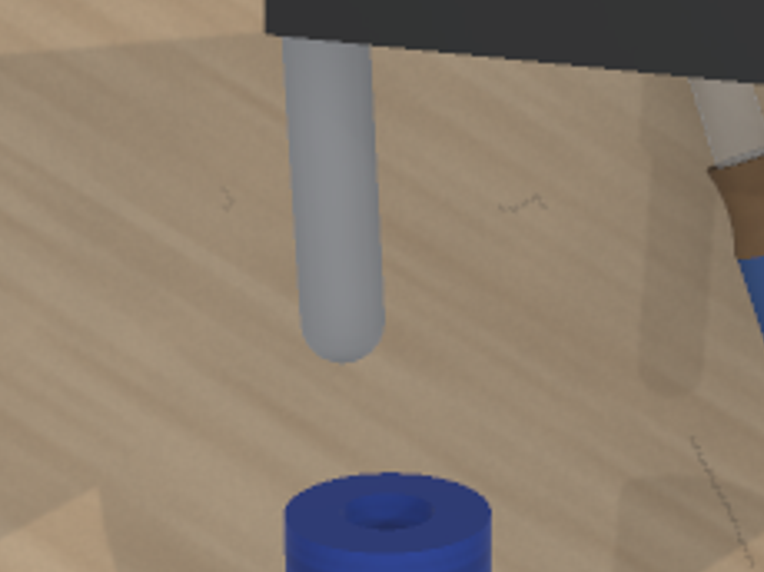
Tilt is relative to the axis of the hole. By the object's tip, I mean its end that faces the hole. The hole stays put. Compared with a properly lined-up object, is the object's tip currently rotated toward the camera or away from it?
The tip is rotated 4.9° away from the camera.

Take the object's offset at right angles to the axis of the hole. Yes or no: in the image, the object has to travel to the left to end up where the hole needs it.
No

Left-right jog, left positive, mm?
-3.1 mm

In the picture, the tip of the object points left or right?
right

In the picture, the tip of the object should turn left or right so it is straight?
left

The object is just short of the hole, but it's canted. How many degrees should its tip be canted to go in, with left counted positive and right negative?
+2.7°

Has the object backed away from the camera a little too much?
Yes

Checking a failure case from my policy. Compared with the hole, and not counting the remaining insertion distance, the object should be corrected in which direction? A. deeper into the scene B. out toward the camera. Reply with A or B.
B

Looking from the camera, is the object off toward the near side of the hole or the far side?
Far side
